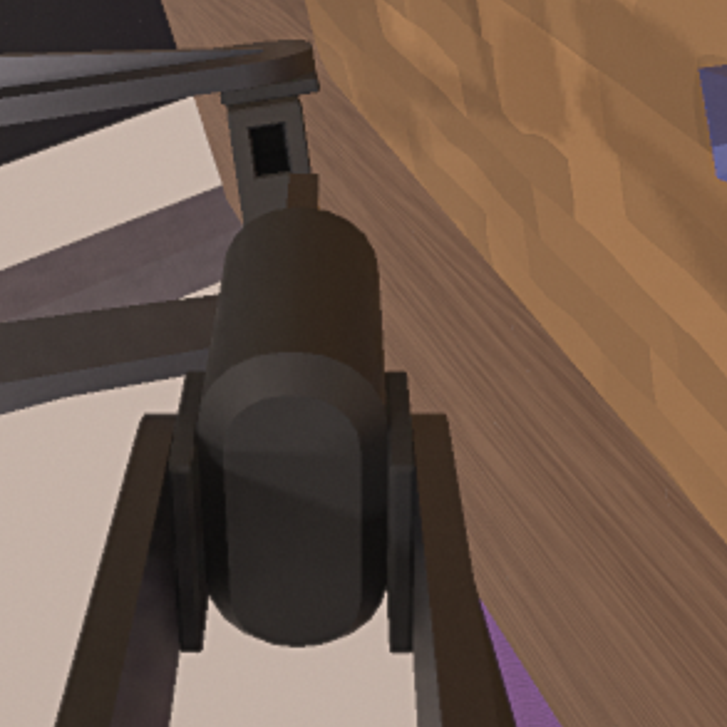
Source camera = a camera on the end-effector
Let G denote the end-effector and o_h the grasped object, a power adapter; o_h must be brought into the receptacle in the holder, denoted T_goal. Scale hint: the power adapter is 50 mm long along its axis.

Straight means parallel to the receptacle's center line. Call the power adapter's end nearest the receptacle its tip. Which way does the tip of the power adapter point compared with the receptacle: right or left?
Right
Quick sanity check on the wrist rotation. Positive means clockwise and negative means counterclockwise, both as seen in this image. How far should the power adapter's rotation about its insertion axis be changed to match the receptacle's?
-7°
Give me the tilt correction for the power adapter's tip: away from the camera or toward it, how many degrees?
Away from the camera, 12°
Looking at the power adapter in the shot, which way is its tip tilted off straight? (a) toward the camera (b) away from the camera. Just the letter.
a
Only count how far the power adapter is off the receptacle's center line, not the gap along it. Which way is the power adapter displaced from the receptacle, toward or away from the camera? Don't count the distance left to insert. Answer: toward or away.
away
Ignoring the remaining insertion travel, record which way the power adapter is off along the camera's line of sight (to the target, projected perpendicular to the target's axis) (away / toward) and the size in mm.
Away, 1.6 mm
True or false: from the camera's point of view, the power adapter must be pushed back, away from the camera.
False
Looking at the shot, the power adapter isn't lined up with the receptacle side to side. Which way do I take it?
Left
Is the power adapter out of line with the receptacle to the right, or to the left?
right
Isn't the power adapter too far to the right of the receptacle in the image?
Yes
